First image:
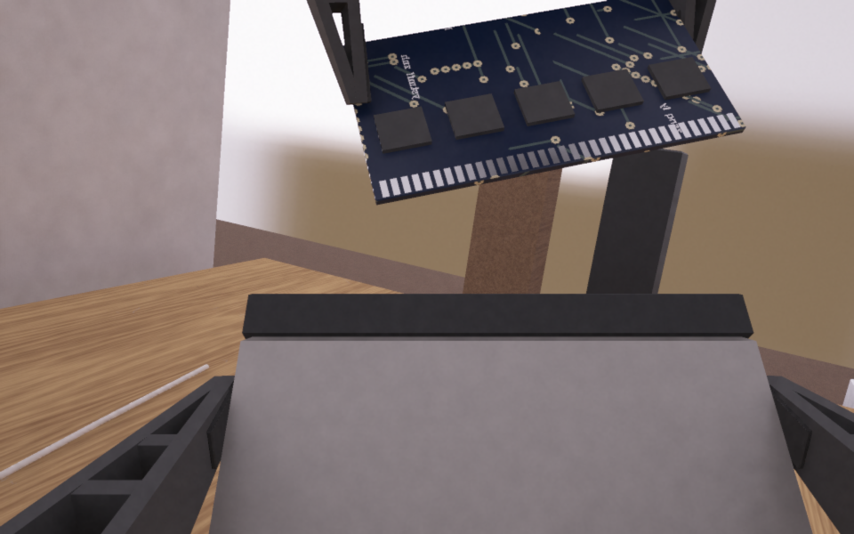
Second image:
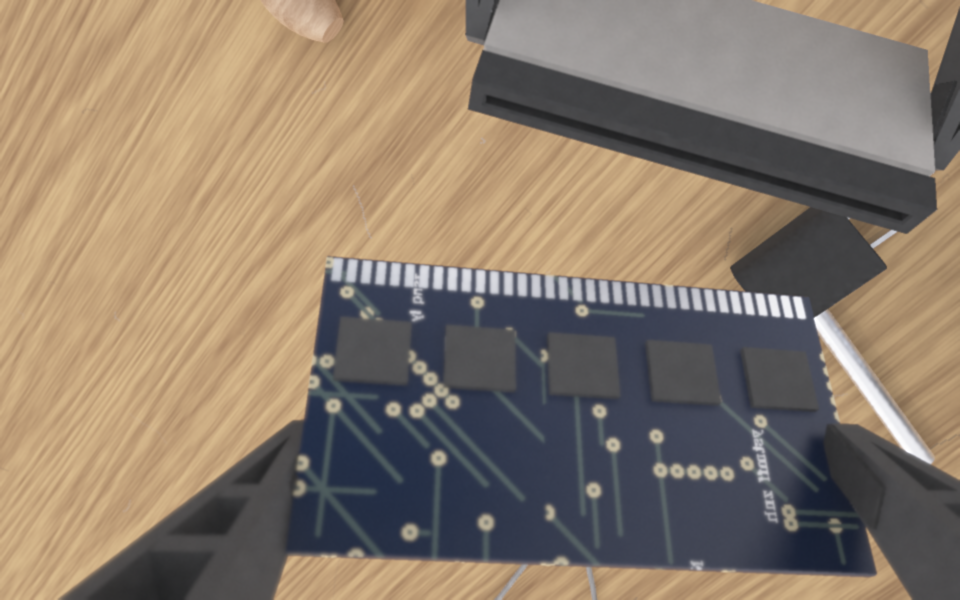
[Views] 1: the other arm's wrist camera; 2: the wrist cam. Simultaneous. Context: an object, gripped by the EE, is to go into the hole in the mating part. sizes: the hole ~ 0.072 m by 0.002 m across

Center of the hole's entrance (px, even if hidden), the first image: (493, 303)
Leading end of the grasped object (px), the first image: (566, 165)
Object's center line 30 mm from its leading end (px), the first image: (518, 52)
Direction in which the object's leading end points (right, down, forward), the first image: [0.23, 0.86, -0.46]
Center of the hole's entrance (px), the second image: (695, 159)
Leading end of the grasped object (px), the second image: (576, 279)
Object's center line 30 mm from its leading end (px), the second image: (588, 483)
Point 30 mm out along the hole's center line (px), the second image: (672, 317)
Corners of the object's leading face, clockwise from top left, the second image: (337, 256), (799, 295), (794, 300), (338, 262)
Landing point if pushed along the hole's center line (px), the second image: (608, 133)
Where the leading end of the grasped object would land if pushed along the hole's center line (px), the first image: (586, 302)
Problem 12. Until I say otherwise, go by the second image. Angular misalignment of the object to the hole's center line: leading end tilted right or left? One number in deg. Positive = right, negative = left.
-14
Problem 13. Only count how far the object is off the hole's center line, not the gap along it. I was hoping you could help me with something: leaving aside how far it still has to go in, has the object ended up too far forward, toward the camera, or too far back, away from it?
forward
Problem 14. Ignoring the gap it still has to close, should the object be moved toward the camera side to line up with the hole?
No
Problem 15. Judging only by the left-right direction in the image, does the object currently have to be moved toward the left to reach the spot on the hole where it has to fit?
No
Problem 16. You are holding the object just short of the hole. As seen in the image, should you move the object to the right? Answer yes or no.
Yes
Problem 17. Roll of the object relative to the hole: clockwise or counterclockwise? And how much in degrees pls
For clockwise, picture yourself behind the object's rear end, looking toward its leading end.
Clockwise, 1 deg
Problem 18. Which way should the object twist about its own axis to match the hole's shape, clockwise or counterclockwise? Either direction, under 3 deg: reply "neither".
neither
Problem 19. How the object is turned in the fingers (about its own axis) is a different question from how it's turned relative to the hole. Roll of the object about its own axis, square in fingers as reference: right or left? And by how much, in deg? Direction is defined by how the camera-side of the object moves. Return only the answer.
Right, 9 deg
